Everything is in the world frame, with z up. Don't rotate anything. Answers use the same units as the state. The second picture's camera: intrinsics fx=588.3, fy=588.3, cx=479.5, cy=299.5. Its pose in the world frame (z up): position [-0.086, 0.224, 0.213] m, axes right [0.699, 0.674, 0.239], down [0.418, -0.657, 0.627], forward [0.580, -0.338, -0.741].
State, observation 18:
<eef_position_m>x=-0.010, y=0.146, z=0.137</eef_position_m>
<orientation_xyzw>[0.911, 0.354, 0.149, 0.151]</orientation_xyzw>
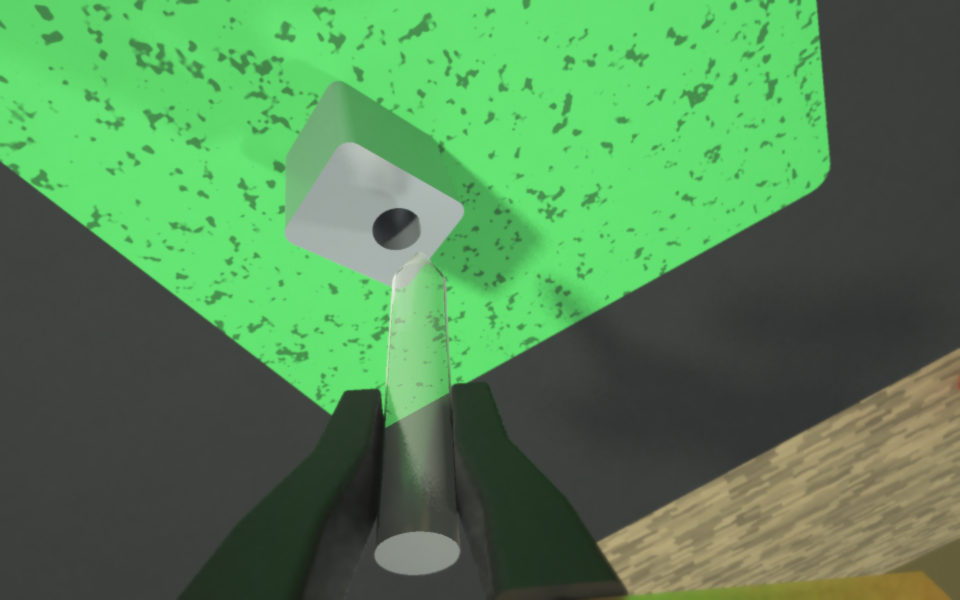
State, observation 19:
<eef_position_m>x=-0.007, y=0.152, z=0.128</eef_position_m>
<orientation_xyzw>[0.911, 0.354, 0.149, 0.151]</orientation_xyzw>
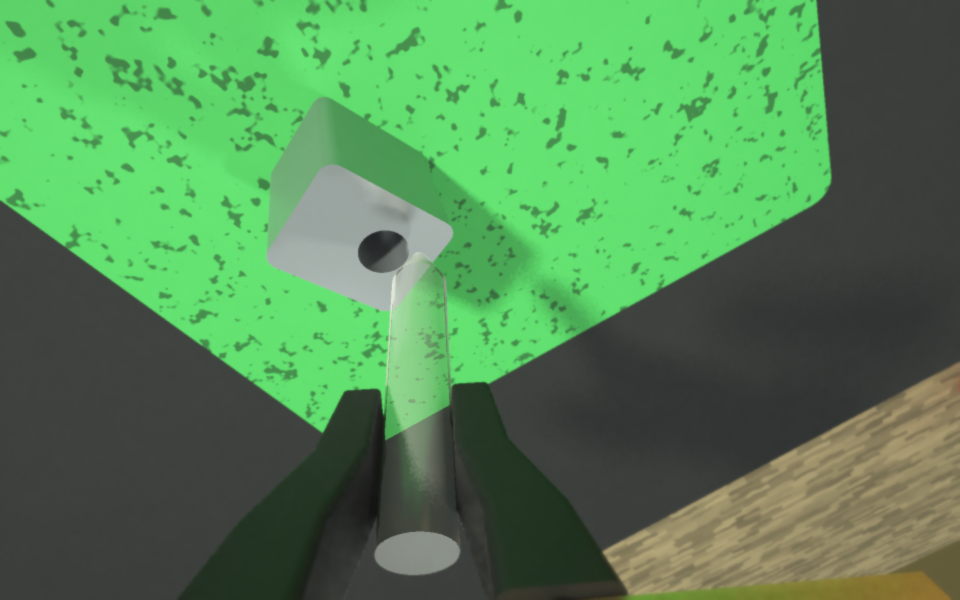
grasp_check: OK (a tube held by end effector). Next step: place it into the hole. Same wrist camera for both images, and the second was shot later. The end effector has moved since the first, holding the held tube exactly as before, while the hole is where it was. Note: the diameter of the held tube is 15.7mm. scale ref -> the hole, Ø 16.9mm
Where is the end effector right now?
x=-0.007, y=0.152, z=0.128
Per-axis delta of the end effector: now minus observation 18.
x=0.003, y=0.006, z=-0.009
